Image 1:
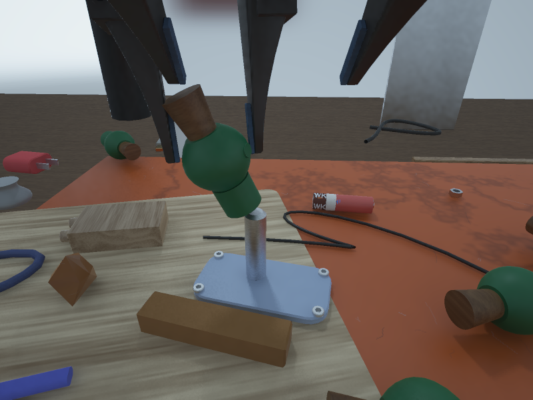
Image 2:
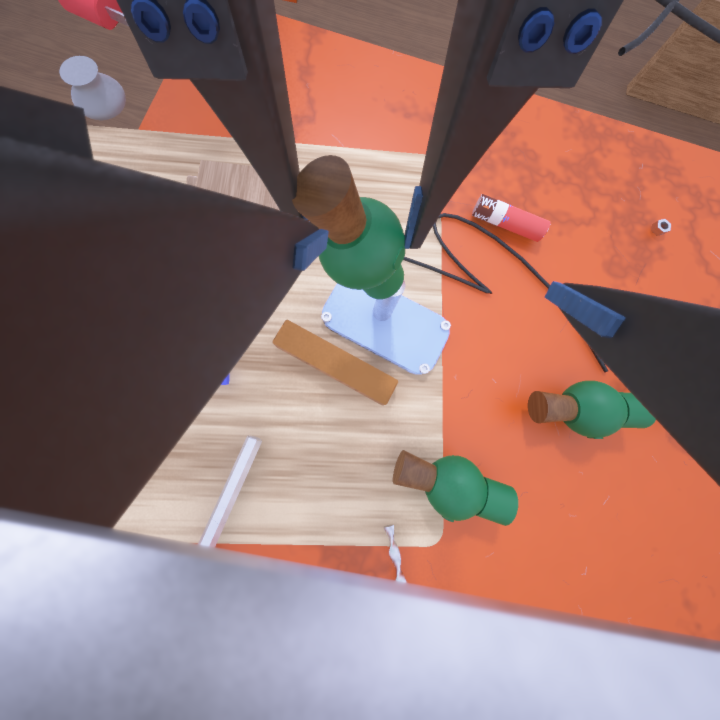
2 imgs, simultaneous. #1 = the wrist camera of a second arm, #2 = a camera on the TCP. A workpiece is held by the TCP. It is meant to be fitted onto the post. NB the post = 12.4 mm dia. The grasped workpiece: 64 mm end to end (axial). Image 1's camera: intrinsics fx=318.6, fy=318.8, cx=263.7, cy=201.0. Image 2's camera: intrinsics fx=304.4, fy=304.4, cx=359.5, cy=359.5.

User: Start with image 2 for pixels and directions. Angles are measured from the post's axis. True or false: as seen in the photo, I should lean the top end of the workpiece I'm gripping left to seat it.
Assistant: False
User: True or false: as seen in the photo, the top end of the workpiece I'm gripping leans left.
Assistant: True
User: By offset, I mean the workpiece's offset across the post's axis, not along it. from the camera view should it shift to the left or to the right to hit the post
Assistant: to the right
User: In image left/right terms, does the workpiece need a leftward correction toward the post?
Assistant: No
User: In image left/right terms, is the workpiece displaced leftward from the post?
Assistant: Yes
